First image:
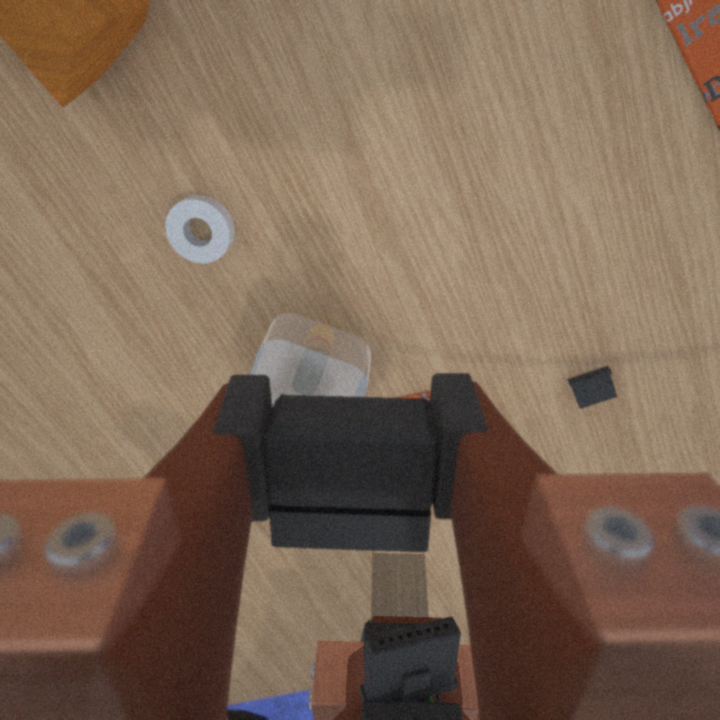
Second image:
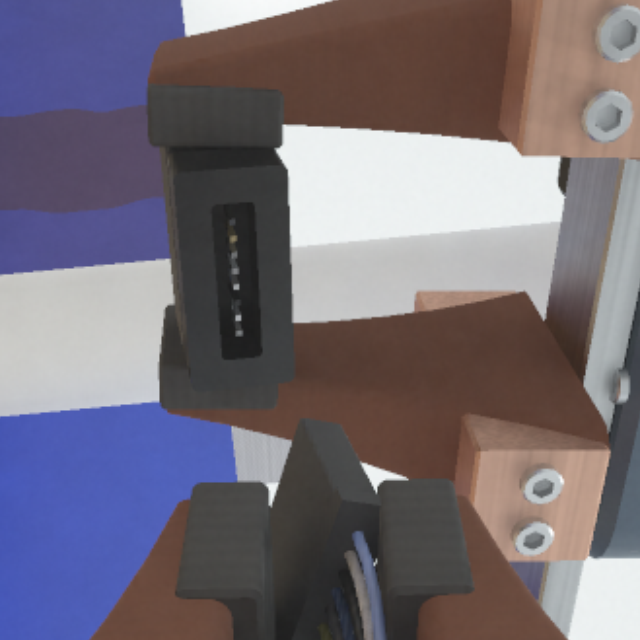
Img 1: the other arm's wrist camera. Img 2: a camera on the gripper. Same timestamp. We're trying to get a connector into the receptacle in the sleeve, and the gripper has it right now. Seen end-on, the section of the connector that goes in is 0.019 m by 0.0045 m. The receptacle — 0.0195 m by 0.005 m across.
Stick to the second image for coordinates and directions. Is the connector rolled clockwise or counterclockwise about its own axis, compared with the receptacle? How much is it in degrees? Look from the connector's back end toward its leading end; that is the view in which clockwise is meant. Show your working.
Across its leading end, its midline runs from (272, 497) to (314, 503)
Matched to the receptacle, that would run from (272, 503) to (315, 497)
So it's rolled about 19° clockwise
So: Clockwise, 19°

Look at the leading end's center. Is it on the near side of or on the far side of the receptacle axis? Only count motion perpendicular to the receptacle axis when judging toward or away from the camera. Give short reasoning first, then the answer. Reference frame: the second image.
The second image: leading end at (293, 500), receptacle at (237, 284)
The first image: leading end at (414, 634), receptacle at (351, 523)
Let g be the gap along the axis, d the offset away from the second image's camera, and s the offset to the right in the second image
s ≈ -1.9 mm
In the second image it looks 22.4 mm out along the axis: 0.4 g + 0.92 d + 0.02 s = 22.4
In the first image it looks 21.2 mm out along the axis: 0.74 g + 0.2 d + 0.64 s = 21.2
Solving: g = 26.9 mm, d = 12.7 mm
So: Far side

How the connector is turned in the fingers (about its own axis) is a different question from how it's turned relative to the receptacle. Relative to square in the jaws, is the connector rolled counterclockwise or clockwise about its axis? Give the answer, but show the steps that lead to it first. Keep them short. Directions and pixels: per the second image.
Across its leading end, its midline runs from (272, 497) to (314, 503)
Square in the fingers, that would run from (272, 503) to (315, 497)
So it's rolled about 18° clockwise
So: Clockwise

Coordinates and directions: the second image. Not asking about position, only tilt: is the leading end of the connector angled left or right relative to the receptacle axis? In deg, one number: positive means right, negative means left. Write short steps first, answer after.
Leading end at (293, 500)
10 mm back along its center line: (315, 555)
If it were straight, that would be at (312, 558)
The difference has a component of 3.4 px right
At about 10.58 px/mm, that's 3.4 / 10.58 = 0.3 mm
Its back end leans asin(0.3 / 10) = 2° that way, so its leading end points left
So: -2
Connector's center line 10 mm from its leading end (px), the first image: (410, 667)
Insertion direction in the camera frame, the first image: [0.01, -0.90, -0.43]
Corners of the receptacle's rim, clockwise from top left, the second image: (210, 205), (254, 201), (262, 356), (222, 360)
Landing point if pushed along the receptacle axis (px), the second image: (253, 379)
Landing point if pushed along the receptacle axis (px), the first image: (422, 531)

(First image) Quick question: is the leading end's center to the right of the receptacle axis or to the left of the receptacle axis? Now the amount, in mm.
Right, 12.8 mm

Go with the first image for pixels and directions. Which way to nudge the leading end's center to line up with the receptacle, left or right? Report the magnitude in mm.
Left, 12.8 mm

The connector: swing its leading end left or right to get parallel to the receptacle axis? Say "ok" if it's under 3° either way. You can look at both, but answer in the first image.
ok

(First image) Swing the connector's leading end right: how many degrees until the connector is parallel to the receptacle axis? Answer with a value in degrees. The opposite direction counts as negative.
-1
